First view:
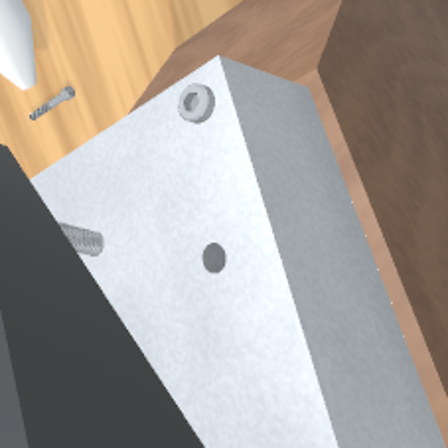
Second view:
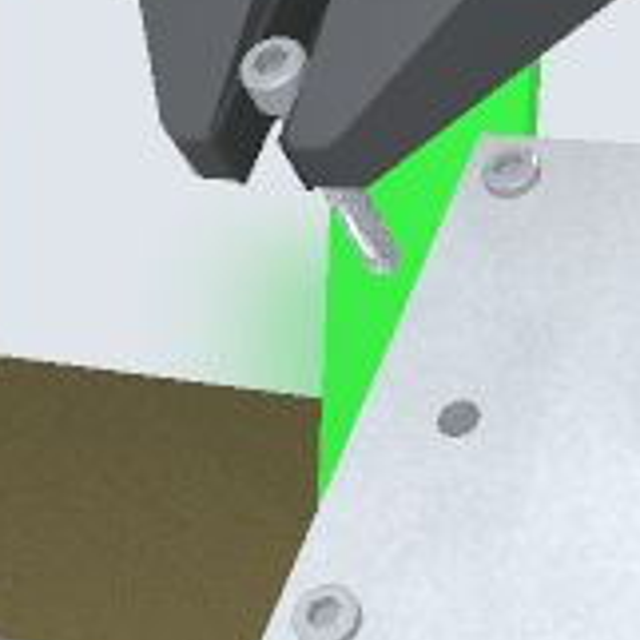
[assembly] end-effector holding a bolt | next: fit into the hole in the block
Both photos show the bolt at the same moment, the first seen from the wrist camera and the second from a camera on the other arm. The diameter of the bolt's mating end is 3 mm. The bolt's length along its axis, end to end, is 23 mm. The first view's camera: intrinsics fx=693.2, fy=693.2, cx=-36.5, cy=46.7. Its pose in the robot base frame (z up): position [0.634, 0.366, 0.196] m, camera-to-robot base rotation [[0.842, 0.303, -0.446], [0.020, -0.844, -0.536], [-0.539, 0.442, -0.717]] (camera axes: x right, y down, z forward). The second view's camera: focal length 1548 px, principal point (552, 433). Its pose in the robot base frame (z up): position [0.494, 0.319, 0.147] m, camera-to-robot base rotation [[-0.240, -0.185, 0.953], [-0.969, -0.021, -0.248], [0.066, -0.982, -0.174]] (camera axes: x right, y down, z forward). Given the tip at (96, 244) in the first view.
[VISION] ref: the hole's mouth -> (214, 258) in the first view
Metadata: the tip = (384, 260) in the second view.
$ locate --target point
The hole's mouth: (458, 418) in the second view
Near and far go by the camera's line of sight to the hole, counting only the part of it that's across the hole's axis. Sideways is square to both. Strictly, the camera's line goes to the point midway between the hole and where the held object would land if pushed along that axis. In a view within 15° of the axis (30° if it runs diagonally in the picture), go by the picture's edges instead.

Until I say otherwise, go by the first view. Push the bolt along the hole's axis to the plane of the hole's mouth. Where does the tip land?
(218, 265)
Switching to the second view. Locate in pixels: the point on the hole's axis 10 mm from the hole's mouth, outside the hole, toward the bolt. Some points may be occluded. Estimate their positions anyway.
(425, 353)
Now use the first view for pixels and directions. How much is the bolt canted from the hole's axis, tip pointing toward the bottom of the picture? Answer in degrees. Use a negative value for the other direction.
3
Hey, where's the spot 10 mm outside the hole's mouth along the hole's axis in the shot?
(159, 248)
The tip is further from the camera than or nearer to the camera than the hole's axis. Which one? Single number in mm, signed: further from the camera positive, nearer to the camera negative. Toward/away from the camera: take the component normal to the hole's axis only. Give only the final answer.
-0.9
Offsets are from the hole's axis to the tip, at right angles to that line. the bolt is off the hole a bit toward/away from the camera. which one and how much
toward, 0.9 mm
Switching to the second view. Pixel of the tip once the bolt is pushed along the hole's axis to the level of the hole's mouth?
(458, 407)
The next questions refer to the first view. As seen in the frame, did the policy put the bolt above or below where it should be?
Below
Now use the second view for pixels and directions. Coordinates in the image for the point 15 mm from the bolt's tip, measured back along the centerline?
(315, 139)
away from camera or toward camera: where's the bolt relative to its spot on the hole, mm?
away from camera, 1.1 mm
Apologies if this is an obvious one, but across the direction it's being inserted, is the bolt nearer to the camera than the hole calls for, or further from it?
further
